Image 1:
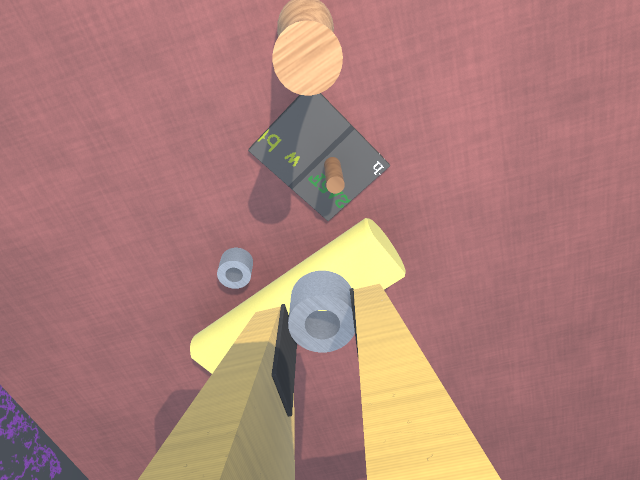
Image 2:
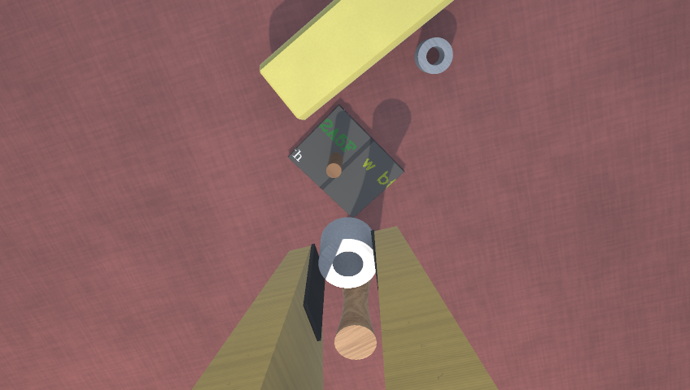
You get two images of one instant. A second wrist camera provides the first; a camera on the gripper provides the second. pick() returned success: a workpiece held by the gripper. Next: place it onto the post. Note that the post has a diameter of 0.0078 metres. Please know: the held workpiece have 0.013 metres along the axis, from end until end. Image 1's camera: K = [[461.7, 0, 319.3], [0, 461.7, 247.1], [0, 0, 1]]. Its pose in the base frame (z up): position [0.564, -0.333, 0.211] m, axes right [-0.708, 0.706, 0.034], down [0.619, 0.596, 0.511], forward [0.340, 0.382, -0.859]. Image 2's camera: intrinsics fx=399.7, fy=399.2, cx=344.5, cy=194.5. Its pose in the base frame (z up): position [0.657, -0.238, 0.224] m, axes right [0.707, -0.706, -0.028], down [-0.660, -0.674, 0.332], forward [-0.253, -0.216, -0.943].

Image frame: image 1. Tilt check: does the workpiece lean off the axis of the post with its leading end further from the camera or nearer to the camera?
Further

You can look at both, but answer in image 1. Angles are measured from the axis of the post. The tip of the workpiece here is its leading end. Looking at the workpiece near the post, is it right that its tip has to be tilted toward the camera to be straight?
Yes

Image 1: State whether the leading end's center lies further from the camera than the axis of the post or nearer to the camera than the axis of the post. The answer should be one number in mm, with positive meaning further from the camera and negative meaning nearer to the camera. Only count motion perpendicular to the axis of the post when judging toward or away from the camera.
-1.4

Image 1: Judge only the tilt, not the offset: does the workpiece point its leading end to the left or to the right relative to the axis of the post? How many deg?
Right, 1°

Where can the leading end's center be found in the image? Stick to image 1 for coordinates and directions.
(322, 297)

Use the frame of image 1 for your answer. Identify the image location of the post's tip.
(335, 185)

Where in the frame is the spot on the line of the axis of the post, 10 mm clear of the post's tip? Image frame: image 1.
(337, 194)

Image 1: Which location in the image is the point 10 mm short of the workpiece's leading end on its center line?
(322, 317)

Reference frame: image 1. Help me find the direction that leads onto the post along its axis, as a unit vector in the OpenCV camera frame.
[-0.03, -0.51, 0.86]

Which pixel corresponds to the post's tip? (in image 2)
(333, 170)

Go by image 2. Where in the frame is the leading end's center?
(347, 240)

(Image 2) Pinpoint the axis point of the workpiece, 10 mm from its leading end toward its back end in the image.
(347, 258)

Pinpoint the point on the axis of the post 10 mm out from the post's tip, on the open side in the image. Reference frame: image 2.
(332, 176)

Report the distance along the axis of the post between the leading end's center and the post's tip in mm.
79.6 mm

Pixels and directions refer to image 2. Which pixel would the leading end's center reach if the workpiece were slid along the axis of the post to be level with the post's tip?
(351, 171)

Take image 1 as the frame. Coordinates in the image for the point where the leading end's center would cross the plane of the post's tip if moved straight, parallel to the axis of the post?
(314, 184)
